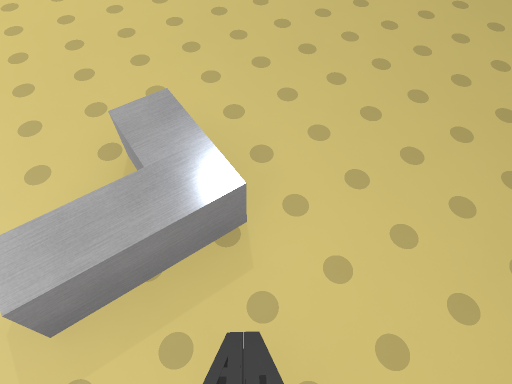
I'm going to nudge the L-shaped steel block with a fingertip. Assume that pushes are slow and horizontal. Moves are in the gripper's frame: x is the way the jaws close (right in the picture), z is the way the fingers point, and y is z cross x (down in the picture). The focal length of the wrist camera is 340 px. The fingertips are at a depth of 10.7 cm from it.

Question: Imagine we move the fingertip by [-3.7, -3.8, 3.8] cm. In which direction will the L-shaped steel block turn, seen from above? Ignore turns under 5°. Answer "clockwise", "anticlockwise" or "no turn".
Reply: no turn
